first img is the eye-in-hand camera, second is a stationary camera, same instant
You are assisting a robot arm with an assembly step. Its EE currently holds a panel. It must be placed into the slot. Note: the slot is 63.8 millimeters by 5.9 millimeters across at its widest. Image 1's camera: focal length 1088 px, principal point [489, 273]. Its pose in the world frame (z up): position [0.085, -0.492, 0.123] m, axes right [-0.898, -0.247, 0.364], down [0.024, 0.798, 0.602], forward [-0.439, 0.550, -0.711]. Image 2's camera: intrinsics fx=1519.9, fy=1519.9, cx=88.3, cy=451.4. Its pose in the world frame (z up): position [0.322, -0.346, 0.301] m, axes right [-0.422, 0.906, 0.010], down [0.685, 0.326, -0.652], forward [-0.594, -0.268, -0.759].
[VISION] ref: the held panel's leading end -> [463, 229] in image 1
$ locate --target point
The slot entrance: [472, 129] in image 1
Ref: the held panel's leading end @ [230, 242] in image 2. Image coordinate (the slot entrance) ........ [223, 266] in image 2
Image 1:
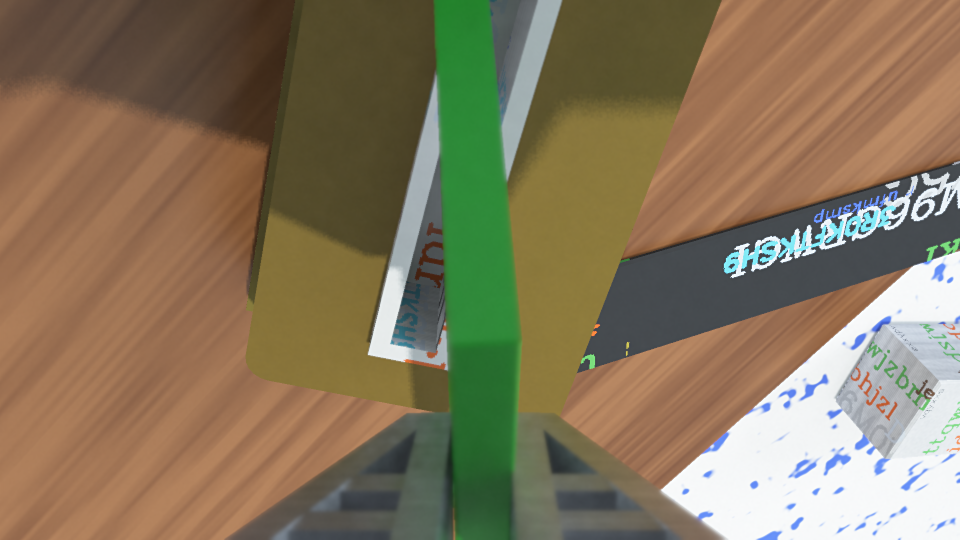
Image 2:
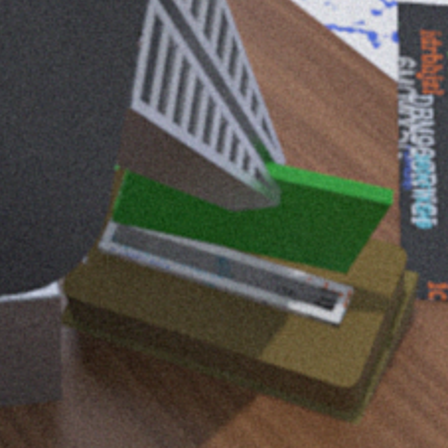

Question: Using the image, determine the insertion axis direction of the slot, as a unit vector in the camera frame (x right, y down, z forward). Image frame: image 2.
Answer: [0.15, 0.35, 0.93]

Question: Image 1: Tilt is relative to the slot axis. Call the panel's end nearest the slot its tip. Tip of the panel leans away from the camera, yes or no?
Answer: No

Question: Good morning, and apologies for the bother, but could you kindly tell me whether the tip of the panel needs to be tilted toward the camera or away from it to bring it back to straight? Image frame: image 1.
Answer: Away

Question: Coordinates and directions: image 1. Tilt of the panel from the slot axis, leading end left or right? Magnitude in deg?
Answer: 4.1° left

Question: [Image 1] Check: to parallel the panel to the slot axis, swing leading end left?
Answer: No

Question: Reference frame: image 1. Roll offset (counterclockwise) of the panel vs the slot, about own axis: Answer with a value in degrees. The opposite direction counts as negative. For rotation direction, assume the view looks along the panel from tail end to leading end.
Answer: 14.3

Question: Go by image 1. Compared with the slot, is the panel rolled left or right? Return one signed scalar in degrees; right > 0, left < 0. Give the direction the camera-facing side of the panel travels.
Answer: -14.3

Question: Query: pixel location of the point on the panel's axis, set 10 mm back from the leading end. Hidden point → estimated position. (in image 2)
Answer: [239, 222]

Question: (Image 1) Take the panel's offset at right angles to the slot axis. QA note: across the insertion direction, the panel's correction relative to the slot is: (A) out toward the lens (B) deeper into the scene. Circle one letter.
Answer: A

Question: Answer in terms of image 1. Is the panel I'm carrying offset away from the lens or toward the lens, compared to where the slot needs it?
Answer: It's offset away from the lens.

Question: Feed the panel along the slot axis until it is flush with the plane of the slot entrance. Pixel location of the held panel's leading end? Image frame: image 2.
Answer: [234, 270]

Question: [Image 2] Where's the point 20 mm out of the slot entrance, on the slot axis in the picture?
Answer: [217, 230]

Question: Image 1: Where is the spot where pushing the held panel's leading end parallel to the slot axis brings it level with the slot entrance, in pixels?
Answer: [466, 154]

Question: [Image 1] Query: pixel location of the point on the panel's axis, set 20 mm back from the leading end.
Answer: [473, 399]
